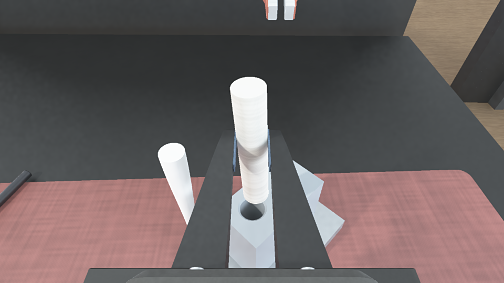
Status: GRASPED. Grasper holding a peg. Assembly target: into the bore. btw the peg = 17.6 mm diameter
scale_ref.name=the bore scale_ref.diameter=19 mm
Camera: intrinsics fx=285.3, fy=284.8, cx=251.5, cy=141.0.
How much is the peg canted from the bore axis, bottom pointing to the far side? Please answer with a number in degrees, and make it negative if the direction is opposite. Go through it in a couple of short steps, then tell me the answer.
Bottom at [255, 192]
50 mm back along its center line: [252, 143]
If it were straight, that would be at [256, 143]
The difference has a component of 0.5 px to the near side
At about 1.23 px/mm, that's 0.5 / 1.23 = 0.4 mm
Its rear end leans asin(0.4 / 50) = 0° that way
Answer: 0
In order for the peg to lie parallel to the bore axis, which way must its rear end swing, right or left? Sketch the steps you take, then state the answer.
Bottom at [255, 192]
50 mm back along its center line: [252, 143]
If it were straight, that would be at [256, 143]
The difference has a component of 4.4 px left
At about 1.73 px/mm, that's 4.4 / 1.73 = 2.5 mm
Its rear end leans asin(2.5 / 50) = 3° that way, so its bottom points right
Answer: right
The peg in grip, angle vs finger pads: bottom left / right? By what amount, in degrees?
right, 3°
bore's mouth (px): [252, 207]
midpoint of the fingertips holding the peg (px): [251, 133]
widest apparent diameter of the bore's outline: 25 px
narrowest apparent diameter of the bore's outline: 22 px
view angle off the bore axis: 32°
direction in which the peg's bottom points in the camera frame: [0.05, 0.70, 0.71]
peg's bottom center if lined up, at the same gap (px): [252, 192]
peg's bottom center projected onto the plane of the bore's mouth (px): [255, 207]
